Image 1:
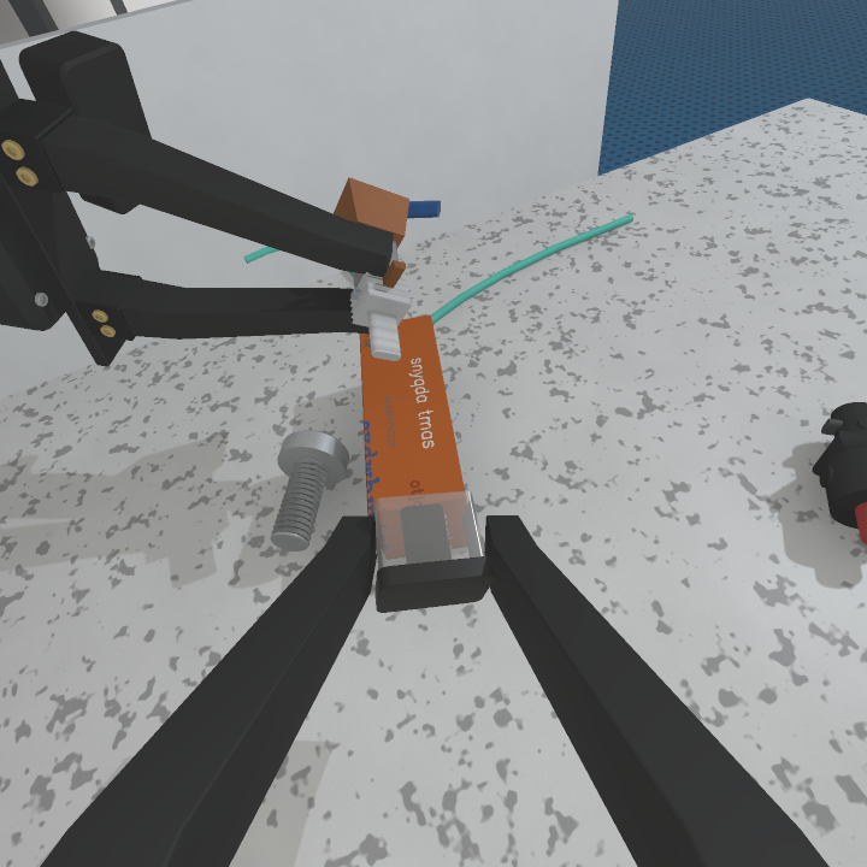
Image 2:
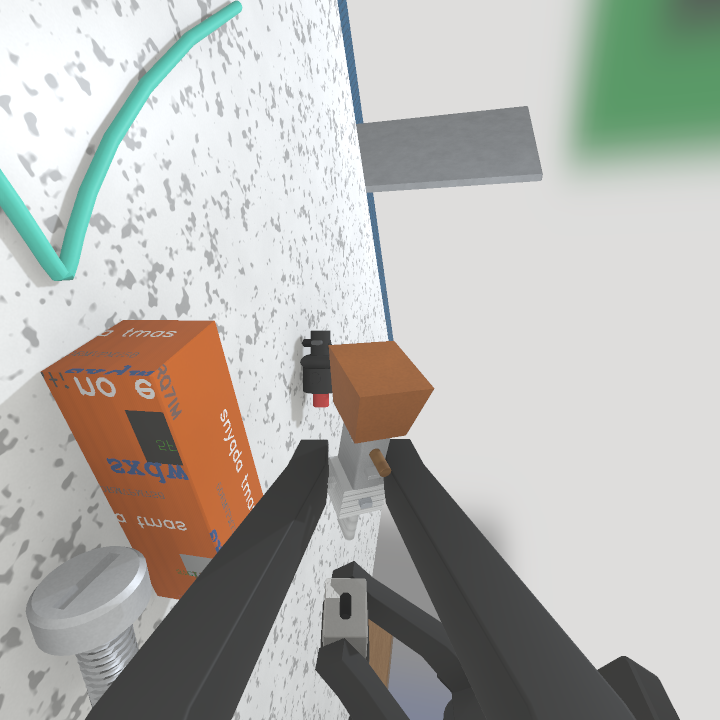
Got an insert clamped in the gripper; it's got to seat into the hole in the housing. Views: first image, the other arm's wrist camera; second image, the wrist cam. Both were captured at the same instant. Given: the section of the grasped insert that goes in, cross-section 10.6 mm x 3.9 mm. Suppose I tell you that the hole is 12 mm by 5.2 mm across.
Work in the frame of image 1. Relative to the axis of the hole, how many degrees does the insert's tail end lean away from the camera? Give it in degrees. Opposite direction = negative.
-7
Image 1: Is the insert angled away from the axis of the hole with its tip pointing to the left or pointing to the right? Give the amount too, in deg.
1 degree left
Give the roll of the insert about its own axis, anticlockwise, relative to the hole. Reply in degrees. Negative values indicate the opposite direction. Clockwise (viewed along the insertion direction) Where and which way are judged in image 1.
21
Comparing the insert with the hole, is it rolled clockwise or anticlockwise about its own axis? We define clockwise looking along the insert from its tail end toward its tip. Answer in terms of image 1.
Anticlockwise
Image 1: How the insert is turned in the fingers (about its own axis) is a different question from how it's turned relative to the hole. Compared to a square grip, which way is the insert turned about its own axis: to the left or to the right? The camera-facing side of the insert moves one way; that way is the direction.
Right
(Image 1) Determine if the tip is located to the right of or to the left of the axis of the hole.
Left
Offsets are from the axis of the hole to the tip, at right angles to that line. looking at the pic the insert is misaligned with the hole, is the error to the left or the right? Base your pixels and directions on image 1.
to the left
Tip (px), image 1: [386, 356]
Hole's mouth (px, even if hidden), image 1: [421, 509]
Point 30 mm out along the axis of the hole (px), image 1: [408, 421]
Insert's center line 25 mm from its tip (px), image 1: [379, 299]
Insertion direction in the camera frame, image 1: [0.14, 0.83, -0.55]
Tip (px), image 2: [345, 528]
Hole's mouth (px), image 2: [345, 605]
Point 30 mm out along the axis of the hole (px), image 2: [346, 564]
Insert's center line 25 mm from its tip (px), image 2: [355, 480]
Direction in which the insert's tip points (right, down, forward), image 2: [-0.14, 0.84, 0.52]
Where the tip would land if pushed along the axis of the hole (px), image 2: [344, 614]
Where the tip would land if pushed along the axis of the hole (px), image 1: [407, 511]
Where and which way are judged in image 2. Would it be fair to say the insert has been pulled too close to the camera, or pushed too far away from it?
pulled
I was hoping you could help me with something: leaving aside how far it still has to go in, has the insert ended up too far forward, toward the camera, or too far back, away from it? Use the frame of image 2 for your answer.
forward
